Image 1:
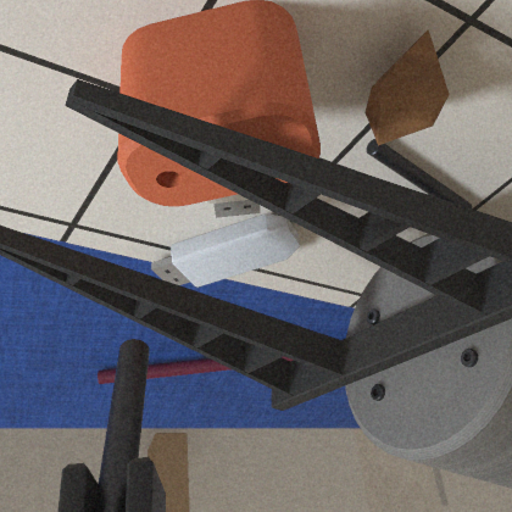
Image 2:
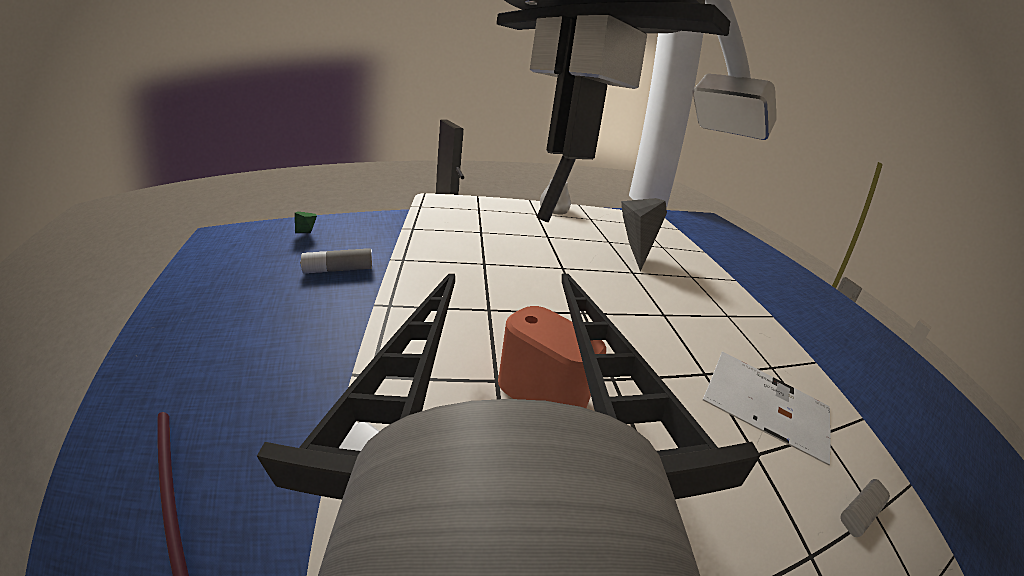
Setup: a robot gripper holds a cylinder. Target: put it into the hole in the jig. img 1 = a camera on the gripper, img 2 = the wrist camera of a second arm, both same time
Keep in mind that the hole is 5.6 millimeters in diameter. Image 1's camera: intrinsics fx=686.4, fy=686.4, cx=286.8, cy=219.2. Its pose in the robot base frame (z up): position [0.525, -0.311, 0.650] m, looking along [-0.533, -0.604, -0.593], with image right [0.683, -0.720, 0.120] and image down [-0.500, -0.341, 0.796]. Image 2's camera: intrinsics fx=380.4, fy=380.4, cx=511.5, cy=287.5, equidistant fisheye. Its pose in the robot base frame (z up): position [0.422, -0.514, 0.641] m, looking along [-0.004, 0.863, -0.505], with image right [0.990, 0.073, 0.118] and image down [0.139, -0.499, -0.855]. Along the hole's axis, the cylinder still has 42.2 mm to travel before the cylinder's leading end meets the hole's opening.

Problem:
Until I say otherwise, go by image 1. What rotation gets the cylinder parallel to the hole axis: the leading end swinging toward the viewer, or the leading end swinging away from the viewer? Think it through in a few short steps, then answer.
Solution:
If it were straight, the cylinder would be seen about 63° from end-on
It's seen about 43° from end-on
Its tail end leans 63 - 43 = 20° toward the viewer, so its leading end points away from the viewer
Final answer: Toward

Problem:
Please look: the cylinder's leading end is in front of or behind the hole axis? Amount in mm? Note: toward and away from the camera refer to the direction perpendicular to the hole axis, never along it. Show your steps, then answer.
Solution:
Image 1: leading end at (134, 349), hole at (169, 179)
Image 2: leading end at (542, 220), hole at (531, 319)
Let g be the gap along the axis, d the offset away from image 1's camera, and s the offset to the right in image 1
s ≈ -6.9 mm
In image 1 it looks 30.4 mm out along the axis: 0.76 g + 0.65 d + 0.02 s = 30.4
In image 2 it looks 38.6 mm out along the axis: 0.82 g - 0.36 d - 0.44 s = 38.6
Solving: g = 42.3 mm, d = -2.5 mm
Final answer: 2.5 mm in front

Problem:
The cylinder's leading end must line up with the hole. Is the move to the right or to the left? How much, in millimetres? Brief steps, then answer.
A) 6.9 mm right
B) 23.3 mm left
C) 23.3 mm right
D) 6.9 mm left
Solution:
Leading end at (134, 349), hole at (169, 179)
Gap along the axis ≈ 42.2 mm
Pushed straight in, it lands at (136, 172)
Its miss has a component of 32.2 px to the left
Scale that way ≈ 4.66 px/mm
Offset = 32.2 / 4.66 = 6.9 mm
Final answer: A
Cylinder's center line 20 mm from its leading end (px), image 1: (123, 437)
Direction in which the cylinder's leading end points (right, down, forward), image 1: [-0.10, -0.53, 0.84]
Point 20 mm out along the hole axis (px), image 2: (538, 278)
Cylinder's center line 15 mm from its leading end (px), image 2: (557, 184)
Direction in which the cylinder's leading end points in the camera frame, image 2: [-0.38, 0.89, 0.25]
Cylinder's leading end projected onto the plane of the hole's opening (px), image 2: (527, 310)

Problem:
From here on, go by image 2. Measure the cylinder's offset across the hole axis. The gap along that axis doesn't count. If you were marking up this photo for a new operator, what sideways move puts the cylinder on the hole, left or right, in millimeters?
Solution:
Right, 2.4 mm

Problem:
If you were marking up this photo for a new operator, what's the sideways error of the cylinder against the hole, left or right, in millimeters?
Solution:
Left, 2.4 mm
